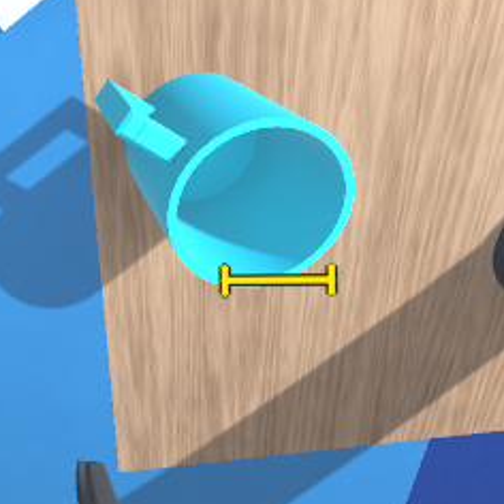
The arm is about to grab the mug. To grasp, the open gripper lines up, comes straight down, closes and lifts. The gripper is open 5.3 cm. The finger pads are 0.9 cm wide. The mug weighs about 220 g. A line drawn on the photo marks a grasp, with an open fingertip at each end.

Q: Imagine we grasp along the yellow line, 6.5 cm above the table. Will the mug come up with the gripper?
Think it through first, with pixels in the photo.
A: Open fingertips: (225, 280) and (331, 279)
Way in: clear.
Between the pads: nothing. They close 1.1 cm to the side of it.
Answer: No
